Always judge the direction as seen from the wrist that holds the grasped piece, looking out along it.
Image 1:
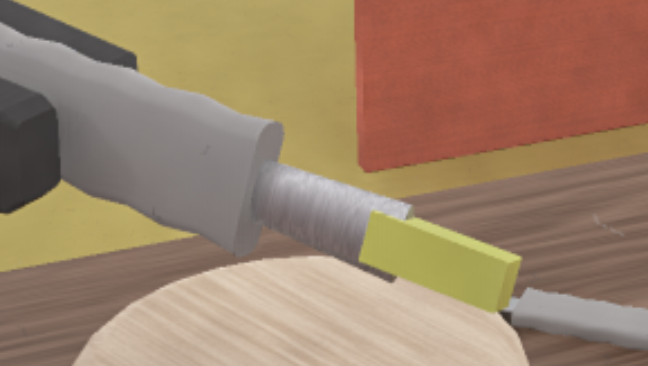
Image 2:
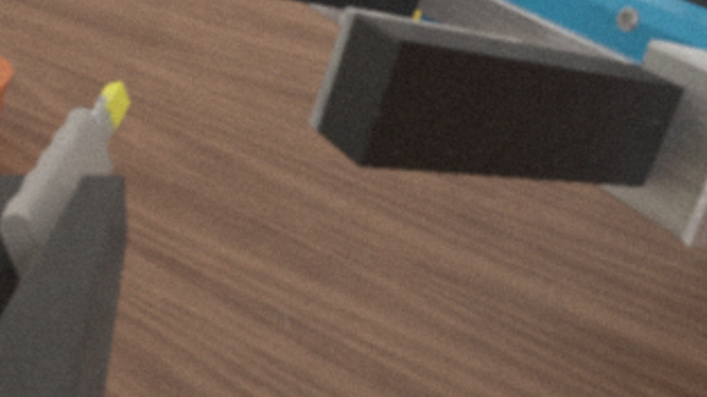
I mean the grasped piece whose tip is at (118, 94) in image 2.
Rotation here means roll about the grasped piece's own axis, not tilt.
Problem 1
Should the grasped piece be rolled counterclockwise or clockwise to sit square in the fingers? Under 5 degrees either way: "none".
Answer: Clockwise
